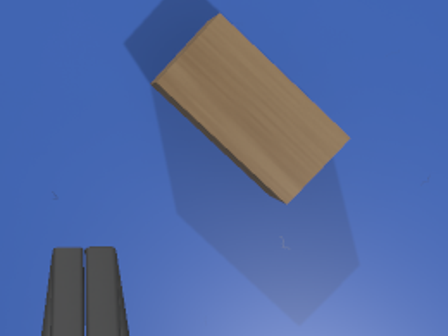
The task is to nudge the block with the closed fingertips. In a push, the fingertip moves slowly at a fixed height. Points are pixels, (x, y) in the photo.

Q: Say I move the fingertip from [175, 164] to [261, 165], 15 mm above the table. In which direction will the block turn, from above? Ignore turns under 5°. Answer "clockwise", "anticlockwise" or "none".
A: anticlockwise
